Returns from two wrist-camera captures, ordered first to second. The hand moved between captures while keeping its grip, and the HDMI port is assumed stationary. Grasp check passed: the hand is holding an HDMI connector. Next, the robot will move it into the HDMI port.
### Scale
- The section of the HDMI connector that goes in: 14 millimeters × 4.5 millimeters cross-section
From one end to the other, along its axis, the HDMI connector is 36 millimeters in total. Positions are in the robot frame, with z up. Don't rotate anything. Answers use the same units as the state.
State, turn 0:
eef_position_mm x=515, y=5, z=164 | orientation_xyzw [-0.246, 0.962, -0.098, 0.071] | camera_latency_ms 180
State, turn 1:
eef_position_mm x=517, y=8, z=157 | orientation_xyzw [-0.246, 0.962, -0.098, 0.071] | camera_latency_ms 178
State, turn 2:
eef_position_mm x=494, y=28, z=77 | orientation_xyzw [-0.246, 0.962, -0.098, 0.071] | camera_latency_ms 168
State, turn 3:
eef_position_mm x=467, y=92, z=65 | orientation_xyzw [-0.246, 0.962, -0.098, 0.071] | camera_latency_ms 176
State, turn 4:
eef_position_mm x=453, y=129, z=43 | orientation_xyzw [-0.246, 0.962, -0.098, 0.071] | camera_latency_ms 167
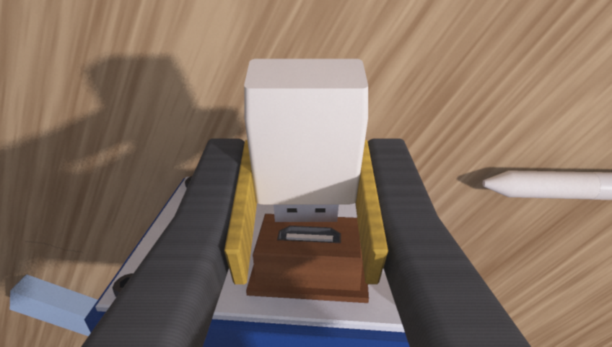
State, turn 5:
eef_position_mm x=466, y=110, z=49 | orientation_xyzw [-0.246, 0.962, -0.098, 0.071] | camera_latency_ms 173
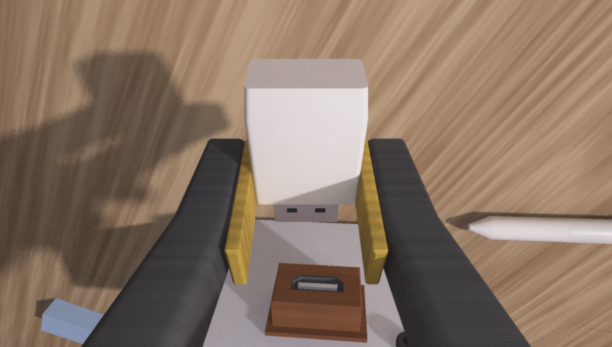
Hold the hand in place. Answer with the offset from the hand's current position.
x=0, y=0, z=0

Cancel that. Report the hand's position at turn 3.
x=467, y=92, z=65

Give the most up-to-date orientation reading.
[-0.246, 0.962, -0.098, 0.071]

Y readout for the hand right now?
110 mm
